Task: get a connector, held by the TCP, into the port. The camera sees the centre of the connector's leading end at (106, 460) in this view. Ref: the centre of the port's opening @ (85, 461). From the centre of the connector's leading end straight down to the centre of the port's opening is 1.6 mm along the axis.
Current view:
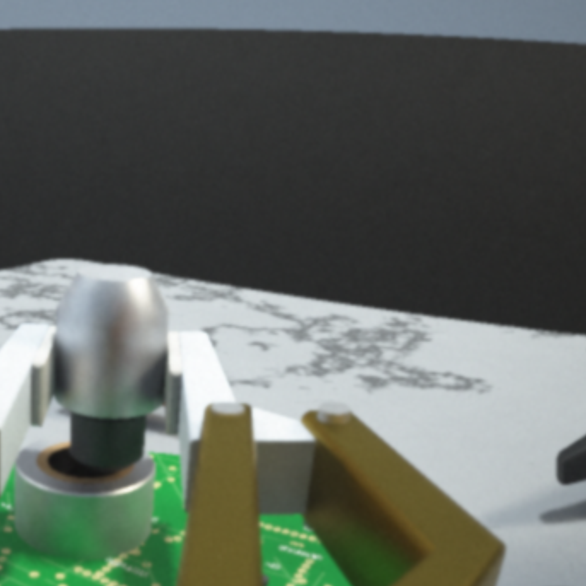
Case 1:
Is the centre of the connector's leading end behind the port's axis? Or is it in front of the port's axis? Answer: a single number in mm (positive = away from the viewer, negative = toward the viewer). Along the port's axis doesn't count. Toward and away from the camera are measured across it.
-2.5
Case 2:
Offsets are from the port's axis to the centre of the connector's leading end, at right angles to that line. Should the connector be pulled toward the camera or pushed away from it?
pushed
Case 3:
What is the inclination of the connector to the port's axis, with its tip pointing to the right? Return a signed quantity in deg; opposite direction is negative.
0
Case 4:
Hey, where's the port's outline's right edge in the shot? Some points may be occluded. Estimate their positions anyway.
(123, 462)
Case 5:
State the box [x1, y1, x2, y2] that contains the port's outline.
[47, 445, 123, 478]
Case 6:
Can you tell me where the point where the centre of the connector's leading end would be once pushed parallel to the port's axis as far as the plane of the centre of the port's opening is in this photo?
(106, 467)
